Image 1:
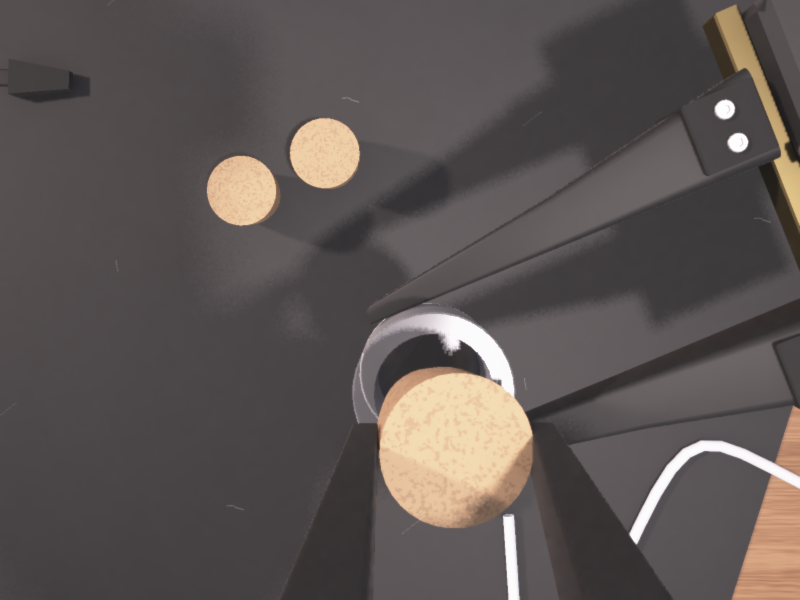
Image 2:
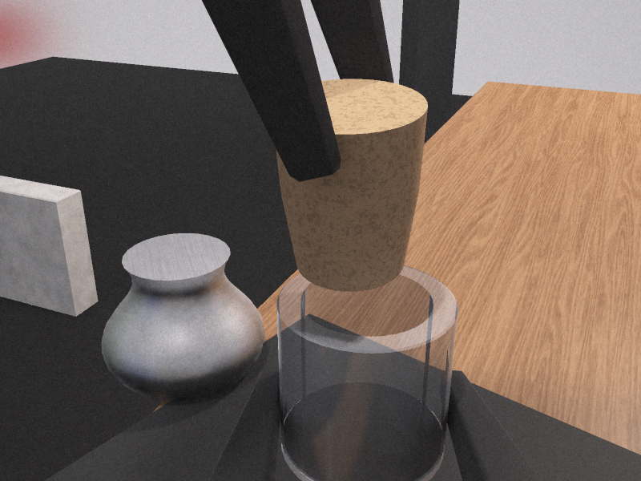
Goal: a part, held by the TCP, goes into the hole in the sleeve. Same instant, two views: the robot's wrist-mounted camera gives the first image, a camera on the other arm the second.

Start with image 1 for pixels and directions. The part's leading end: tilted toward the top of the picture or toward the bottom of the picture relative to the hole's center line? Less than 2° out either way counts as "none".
none

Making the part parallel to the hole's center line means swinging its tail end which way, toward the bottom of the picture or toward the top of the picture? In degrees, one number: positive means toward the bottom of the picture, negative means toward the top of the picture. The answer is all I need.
1

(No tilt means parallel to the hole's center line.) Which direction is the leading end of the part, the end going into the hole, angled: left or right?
left

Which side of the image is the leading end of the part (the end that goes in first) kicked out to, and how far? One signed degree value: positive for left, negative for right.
6°

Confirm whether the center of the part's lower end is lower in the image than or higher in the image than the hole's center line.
Lower

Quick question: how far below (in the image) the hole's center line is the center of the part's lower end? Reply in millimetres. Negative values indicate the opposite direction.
4
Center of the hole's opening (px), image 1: (433, 393)
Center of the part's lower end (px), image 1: (430, 418)
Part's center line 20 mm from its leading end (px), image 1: (445, 436)
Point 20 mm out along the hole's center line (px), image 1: (437, 409)
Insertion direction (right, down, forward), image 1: [0.00, -0.05, 1.00]
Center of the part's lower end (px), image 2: (350, 260)
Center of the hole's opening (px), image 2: (366, 299)
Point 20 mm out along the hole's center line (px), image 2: (369, 209)
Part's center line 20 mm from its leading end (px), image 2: (349, 170)
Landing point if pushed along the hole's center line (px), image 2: (349, 293)
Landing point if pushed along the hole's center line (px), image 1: (429, 411)

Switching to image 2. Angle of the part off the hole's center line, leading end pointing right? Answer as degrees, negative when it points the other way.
1

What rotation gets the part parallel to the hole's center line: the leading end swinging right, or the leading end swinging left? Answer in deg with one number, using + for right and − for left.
-1
